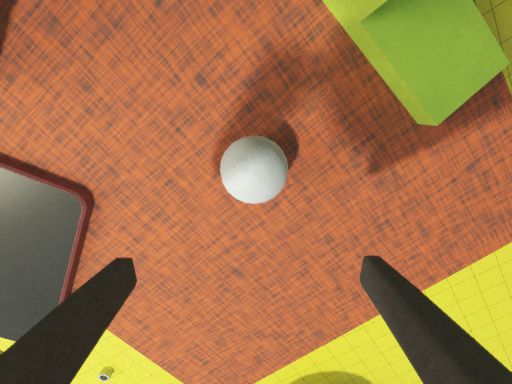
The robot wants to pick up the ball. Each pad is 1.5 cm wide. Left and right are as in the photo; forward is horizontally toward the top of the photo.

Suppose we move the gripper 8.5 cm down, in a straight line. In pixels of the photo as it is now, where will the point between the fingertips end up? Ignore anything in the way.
(250, 193)

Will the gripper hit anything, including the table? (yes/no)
yes
